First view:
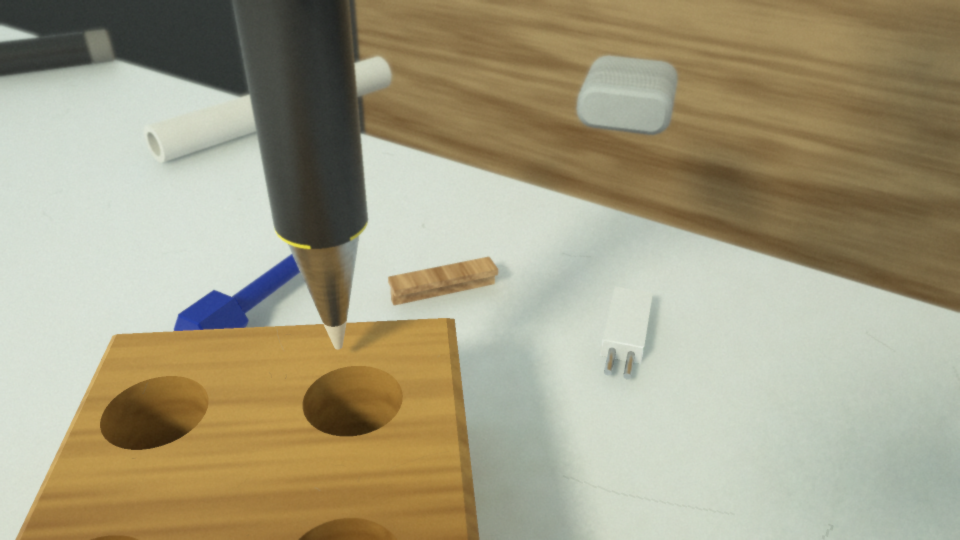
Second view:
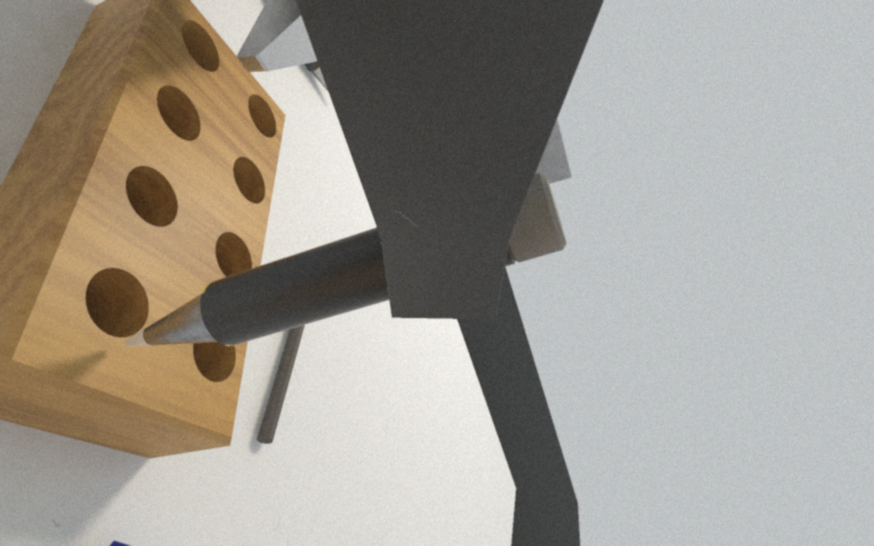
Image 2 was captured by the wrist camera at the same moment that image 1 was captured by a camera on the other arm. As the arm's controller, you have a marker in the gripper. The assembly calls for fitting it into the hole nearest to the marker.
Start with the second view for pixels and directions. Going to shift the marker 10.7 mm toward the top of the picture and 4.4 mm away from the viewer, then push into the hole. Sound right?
Not yet. Tilt the marker's rear end 3° toward the bottom of the picture and 2° toward the viewer, pivoting on its leading end. Then make that move, and push it straight in.
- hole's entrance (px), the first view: (353, 399)
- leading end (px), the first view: (338, 346)
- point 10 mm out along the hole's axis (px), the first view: (348, 359)
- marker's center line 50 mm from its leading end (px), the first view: (307, 116)
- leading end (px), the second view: (127, 343)
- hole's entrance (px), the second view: (119, 302)
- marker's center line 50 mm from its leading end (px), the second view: (296, 290)
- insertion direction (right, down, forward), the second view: [-0.93, 0.23, 0.30]
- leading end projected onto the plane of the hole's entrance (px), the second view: (116, 345)
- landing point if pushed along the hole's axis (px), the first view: (340, 360)

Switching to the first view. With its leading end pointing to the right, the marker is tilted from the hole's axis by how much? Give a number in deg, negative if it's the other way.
0

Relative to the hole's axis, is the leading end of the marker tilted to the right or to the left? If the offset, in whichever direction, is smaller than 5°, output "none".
none
